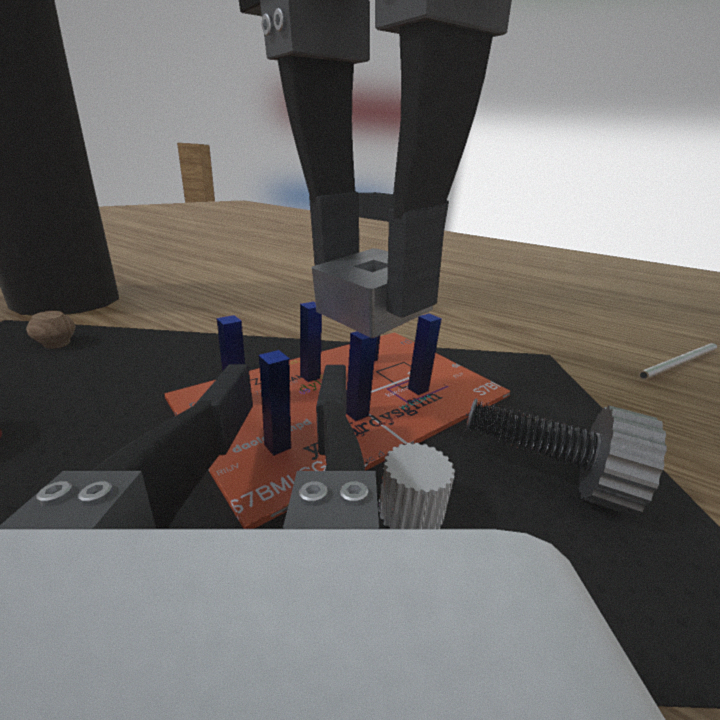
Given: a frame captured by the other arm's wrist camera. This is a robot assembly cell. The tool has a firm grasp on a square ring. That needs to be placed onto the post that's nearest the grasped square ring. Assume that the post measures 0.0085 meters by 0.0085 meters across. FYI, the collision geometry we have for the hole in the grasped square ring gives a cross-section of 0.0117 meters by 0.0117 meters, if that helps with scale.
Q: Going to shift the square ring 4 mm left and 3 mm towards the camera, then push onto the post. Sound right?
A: Not yet. Tilt the square ring's rear end 6.1° right and 4.9° away from the camera, pivoting on its leading end. Turn it 3.5° clockwise, as seen from its rear end. Then make that move, and guide it straight on.
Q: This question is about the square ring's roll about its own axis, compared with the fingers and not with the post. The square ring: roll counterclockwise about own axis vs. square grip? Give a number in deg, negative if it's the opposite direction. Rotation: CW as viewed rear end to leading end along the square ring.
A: 1.3
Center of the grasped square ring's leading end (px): (374, 310)
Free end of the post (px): (363, 334)
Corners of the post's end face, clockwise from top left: (350, 332), (365, 329), (377, 335), (362, 339)
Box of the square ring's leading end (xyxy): [314, 288, 434, 339]
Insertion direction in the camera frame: [-0.07, 0.88, 0.47]
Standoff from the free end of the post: 10 mm
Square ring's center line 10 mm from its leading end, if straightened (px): (376, 288)
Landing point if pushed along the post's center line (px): (372, 332)
